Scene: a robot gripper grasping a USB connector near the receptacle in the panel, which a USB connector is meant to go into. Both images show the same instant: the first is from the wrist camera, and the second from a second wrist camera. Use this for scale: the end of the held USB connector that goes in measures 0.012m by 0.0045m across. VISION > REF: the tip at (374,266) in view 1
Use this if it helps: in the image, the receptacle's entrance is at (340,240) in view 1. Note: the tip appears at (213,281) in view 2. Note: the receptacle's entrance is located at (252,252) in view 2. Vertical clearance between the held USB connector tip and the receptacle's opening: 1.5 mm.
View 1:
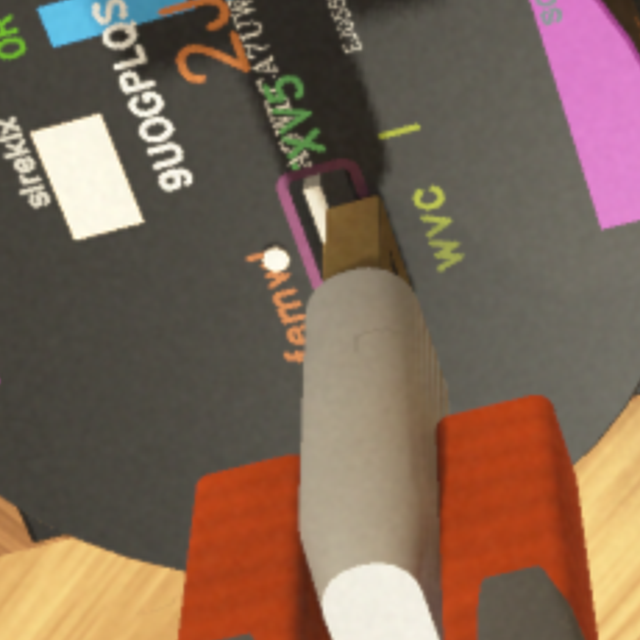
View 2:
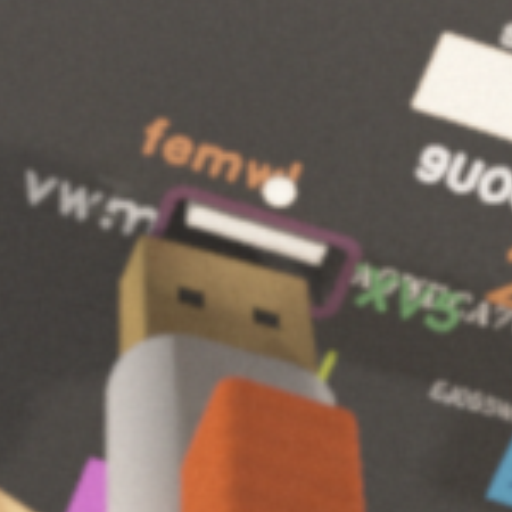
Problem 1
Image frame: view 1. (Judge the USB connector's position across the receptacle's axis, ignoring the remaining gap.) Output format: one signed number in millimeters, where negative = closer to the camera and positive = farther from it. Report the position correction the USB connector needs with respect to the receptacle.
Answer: -1.3

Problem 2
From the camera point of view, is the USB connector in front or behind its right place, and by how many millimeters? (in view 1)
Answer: Behind, 1.3 mm

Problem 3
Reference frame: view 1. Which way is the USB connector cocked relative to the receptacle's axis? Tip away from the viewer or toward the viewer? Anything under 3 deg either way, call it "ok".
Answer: away

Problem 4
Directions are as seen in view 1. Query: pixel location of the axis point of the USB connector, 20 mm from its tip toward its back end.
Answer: (378,417)

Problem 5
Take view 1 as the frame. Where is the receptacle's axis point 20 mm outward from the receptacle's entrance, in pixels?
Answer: (335,403)

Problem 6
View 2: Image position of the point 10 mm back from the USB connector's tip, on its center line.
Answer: (220,376)

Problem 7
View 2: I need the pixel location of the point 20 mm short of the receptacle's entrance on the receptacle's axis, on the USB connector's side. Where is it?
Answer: (257,435)

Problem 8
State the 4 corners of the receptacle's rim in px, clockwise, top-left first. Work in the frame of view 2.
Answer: (178,194), (351,249), (324,309), (153,254)

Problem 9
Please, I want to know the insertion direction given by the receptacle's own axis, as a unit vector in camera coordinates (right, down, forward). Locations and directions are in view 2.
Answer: [0.02, -0.34, 0.94]

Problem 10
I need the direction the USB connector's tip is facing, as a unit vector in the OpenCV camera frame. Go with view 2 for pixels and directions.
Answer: [-0.02, -0.39, 0.92]

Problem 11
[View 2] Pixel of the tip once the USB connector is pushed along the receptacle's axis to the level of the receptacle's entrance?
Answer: (213,269)

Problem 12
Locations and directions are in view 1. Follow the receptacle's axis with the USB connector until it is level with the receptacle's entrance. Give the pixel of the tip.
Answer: (374,255)
